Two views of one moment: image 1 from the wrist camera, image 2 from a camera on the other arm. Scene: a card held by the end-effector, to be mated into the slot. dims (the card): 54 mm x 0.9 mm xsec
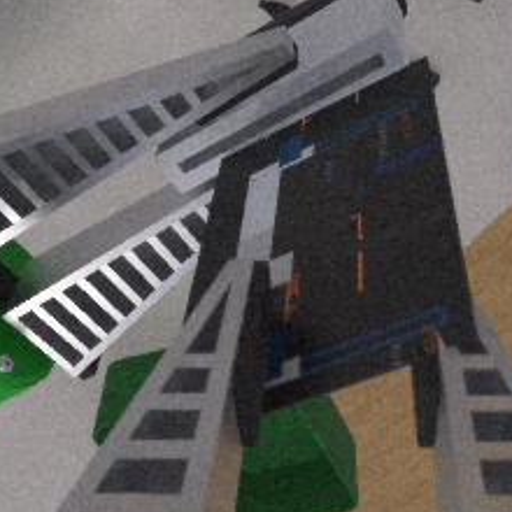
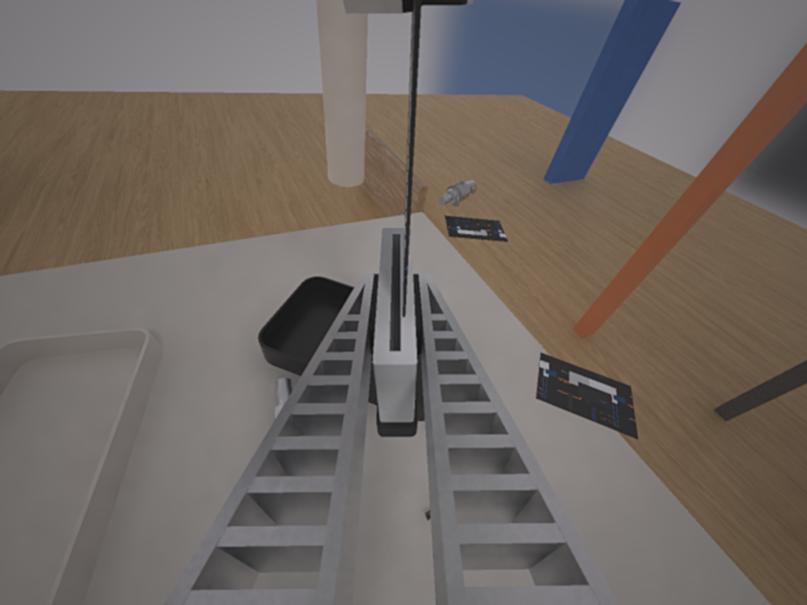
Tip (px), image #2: (404, 259)
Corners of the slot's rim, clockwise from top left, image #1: (176, 164), (379, 52), (386, 64), (184, 174)
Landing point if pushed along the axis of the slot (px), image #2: (404, 262)
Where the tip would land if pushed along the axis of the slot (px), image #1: (319, 108)
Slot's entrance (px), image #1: (276, 117)

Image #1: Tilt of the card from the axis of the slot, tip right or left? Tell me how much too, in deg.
0.4° left
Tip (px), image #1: (319, 111)

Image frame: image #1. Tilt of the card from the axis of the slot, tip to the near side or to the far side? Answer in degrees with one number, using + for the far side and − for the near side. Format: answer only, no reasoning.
-1.7

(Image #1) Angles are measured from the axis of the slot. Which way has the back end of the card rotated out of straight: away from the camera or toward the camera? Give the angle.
Away from the camera, 1.7°
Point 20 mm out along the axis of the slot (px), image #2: (394, 229)
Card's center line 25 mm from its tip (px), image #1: (315, 170)

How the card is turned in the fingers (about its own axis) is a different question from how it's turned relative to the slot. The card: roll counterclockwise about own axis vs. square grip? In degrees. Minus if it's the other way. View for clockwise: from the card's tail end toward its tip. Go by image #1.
+28.3
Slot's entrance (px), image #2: (395, 281)
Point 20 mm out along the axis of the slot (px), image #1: (268, 160)

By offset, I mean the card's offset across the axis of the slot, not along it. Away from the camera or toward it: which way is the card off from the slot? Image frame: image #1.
toward

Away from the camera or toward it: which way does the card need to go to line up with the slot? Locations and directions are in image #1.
away
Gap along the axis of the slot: 1 mm
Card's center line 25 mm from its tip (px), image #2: (407, 192)
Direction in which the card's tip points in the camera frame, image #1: [0.00, -0.70, 0.71]
